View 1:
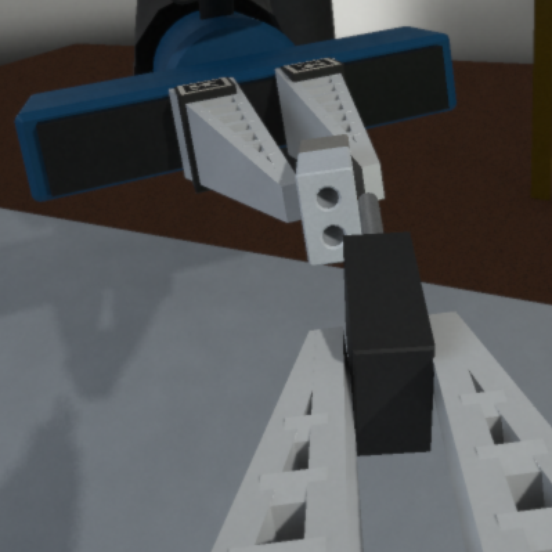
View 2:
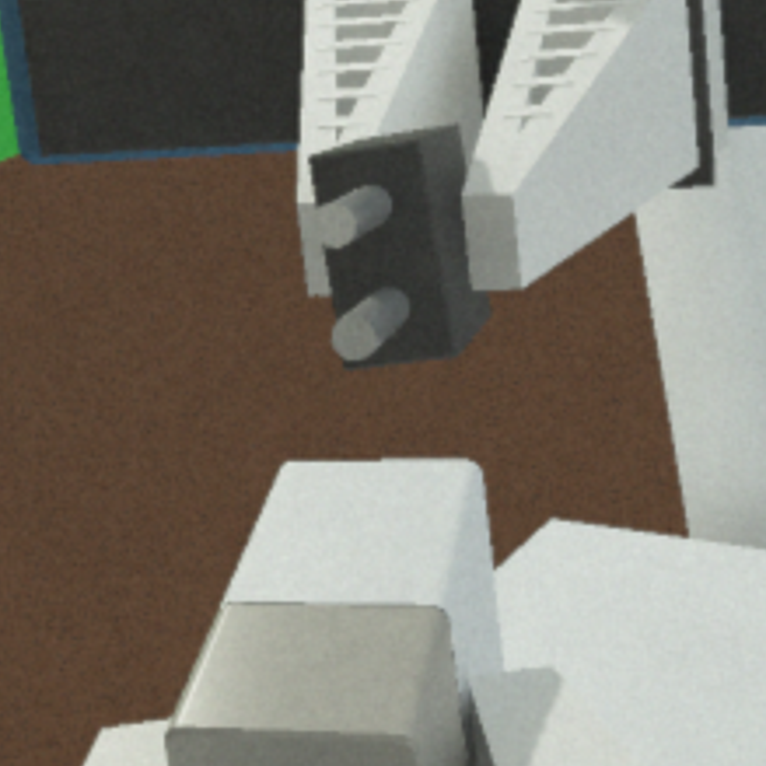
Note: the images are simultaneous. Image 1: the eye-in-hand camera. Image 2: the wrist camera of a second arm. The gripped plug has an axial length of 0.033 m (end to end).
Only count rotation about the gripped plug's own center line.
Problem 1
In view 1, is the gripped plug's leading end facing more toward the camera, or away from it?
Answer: away

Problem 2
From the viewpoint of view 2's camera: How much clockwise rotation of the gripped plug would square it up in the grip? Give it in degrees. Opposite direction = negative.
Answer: 6

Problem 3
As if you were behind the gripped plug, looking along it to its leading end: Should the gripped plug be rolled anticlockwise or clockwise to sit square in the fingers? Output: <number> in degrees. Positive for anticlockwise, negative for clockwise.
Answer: 6
